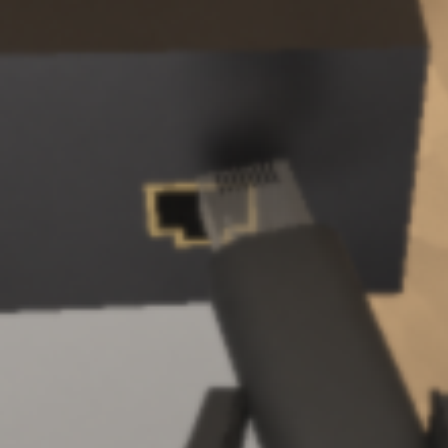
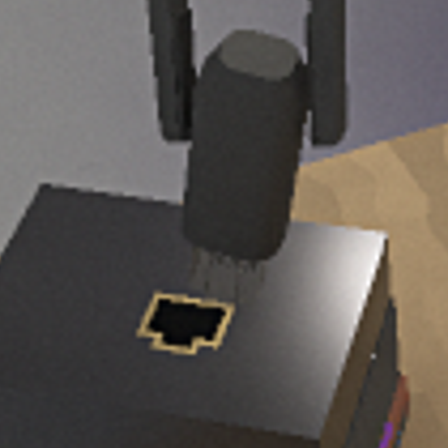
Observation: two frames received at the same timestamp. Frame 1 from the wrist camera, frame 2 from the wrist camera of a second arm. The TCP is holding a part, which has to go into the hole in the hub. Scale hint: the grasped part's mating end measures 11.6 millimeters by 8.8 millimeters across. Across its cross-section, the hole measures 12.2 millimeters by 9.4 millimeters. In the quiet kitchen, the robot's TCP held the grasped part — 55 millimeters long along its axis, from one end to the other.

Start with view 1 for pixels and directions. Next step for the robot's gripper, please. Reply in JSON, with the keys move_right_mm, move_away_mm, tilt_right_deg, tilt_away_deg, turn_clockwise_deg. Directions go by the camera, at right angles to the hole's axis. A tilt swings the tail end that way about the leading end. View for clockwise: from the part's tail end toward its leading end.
{"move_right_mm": -5.5, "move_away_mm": 6.6, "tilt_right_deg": -12, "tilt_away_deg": 0, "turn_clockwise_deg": 1}
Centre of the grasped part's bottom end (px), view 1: (242, 185)
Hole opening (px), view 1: (201, 208)
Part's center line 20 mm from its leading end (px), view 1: (285, 296)
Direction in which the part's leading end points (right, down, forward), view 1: [-0.33, -0.73, 0.60]
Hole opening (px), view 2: (186, 319)
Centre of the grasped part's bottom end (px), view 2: (227, 283)
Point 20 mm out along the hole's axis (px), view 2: (170, 238)
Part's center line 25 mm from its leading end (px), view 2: (240, 185)
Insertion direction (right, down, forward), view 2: [0.02, 0.76, 0.64]
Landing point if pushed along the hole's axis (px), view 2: (229, 294)
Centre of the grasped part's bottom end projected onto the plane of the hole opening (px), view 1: (241, 170)
